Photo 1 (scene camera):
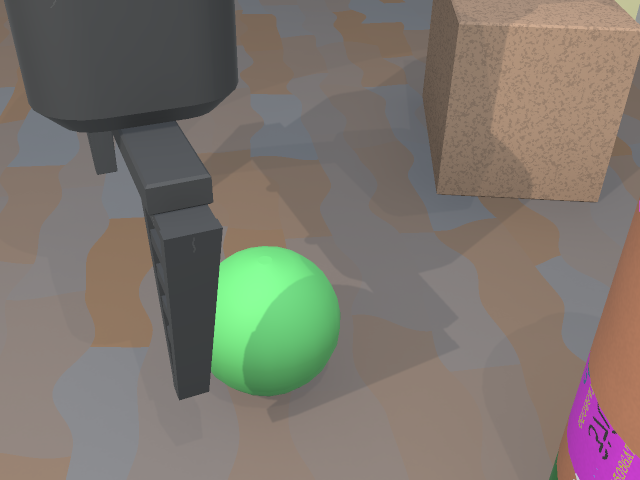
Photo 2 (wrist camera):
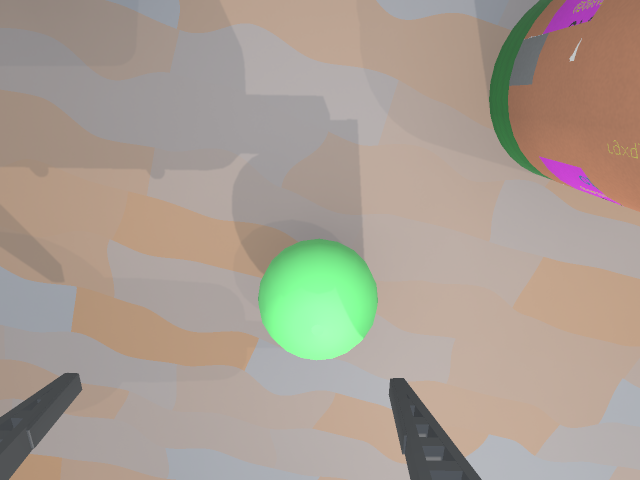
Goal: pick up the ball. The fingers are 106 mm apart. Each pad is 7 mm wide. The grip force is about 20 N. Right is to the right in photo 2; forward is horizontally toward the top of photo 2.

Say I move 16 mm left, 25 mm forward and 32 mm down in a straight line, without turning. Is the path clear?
No
